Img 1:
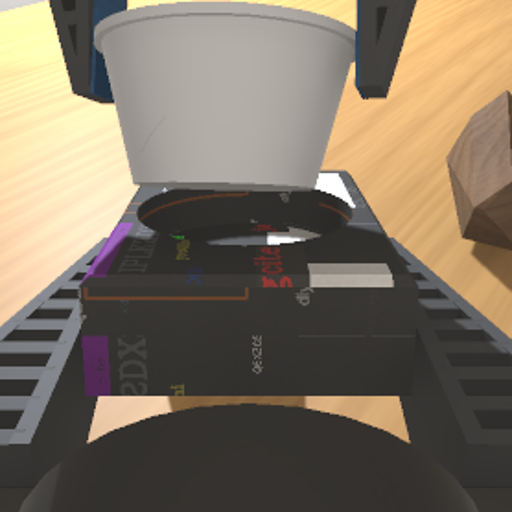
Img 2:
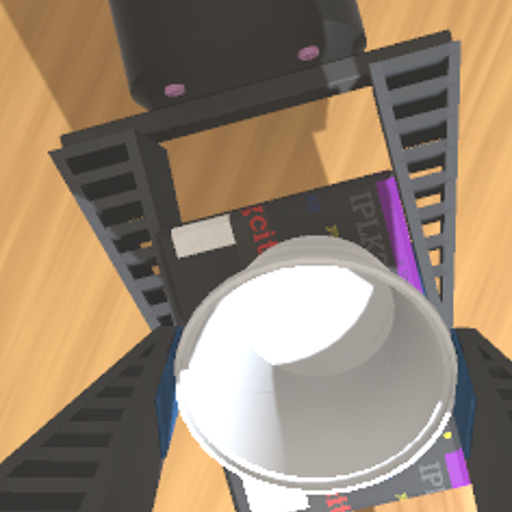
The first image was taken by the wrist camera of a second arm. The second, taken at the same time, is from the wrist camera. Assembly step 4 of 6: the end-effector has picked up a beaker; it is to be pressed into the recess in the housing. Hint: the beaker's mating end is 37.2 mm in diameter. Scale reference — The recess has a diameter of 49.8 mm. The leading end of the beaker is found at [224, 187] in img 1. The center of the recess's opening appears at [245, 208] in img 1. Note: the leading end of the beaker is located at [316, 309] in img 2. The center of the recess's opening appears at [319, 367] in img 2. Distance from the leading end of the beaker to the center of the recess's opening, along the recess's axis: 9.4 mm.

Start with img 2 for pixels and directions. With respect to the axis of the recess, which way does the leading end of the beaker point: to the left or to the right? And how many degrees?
3° left
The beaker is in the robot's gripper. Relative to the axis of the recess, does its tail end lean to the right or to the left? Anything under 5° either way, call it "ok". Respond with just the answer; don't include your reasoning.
ok
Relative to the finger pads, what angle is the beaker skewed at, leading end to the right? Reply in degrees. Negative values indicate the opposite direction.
0
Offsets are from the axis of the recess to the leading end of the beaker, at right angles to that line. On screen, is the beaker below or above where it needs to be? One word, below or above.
above
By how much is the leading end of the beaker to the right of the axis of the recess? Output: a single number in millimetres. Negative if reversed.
0.0
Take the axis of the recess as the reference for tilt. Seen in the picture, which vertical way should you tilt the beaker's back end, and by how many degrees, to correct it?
Up, 17°
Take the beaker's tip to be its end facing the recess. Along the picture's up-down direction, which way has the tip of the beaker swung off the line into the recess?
Upward
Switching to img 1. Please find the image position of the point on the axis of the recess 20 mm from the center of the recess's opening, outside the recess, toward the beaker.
[244, 123]
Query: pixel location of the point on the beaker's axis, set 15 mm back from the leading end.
[226, 114]
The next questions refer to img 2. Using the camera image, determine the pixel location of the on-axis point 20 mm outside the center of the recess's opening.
[314, 392]
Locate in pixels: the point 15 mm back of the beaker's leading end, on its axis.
[316, 344]
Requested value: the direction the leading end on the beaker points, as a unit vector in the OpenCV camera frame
[0.00, -0.44, 0.90]
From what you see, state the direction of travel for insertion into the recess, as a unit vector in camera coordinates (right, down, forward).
[0.05, -0.15, 0.99]
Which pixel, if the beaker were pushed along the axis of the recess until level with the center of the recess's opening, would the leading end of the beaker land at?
[318, 301]
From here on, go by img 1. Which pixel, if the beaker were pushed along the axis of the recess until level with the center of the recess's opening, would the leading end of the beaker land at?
[225, 230]
